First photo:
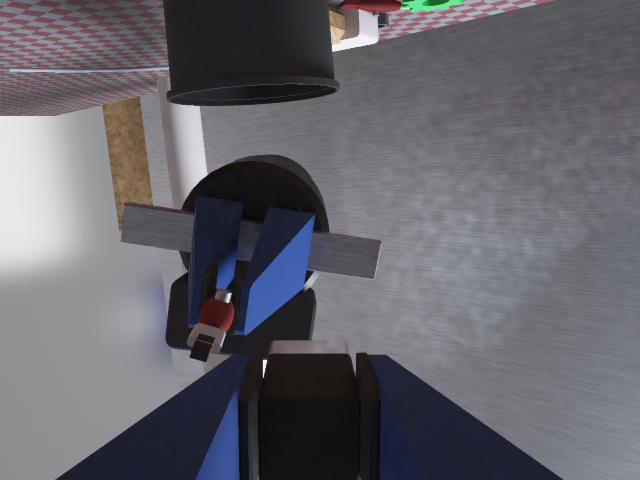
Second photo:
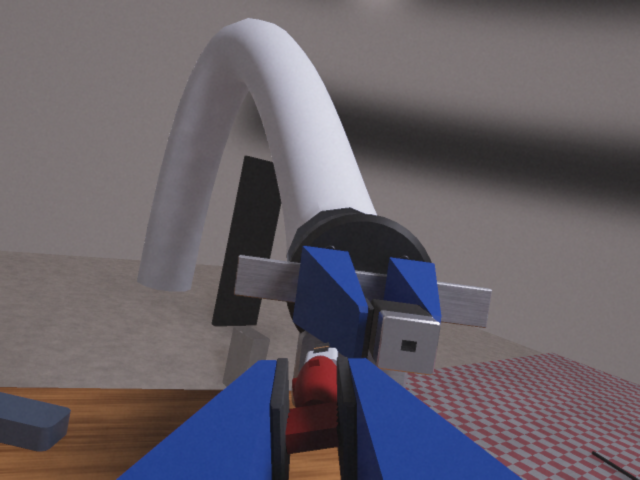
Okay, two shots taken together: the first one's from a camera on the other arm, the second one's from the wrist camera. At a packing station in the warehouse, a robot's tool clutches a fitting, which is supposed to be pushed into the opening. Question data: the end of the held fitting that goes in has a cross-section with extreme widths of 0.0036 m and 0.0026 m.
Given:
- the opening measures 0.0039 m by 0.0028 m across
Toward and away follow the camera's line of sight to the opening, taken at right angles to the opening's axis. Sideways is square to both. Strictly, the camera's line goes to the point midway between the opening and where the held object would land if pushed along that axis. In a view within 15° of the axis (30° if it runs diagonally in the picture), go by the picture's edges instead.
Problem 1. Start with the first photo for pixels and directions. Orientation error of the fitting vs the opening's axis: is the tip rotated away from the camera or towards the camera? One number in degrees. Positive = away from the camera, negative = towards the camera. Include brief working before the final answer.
Tip at (199,354)
50 mm back along its center line: (224,299)
If it were straight, that would be at (236,291)
The difference has a component of 10.7 px away from the camera
At about 3.2 px/mm, that's 10.7 / 3.2 = 3.3 mm
Its tail end leans asin(3.3 / 50) = 4° that way, so its tip points towards the camera
So: -4
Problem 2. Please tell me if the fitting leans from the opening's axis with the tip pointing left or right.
right
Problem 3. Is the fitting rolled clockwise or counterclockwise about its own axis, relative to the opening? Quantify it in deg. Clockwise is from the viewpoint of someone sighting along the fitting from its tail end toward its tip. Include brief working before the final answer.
Across its tip, its midline runs from (190,352) to (208,356)
Matched to the opening, that would run from (190,354) to (208,354)
So it's rolled about 17° counterclockwise
So: counterclockwise, 17°
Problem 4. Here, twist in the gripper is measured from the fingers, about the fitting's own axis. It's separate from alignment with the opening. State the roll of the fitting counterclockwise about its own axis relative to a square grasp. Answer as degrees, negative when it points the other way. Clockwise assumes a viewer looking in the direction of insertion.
8
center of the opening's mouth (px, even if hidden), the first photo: (309,374)
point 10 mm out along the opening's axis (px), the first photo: (309,354)
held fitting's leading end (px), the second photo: (322,348)
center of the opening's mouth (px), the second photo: (408,346)
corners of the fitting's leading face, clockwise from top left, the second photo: (314,344), (329,342), (330,352), (316,354)
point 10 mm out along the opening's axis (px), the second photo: (417,357)
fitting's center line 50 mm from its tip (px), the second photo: (313,425)
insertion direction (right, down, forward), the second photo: [-0.01, -0.05, 1.00]
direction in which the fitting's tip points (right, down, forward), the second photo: [0.05, 0.01, 1.00]
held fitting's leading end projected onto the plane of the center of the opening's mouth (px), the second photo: (322,343)
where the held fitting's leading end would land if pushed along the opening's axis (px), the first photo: (194,362)
